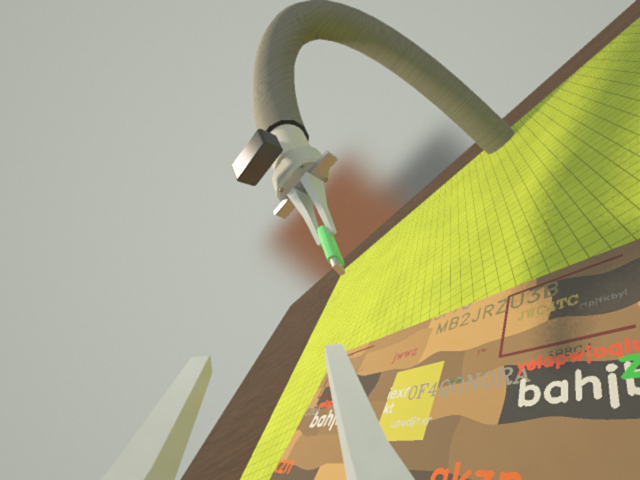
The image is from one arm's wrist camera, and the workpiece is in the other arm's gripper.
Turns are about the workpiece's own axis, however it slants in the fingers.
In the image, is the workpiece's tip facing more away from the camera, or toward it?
Toward
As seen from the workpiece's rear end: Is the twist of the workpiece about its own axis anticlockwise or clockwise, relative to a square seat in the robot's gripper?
Anticlockwise
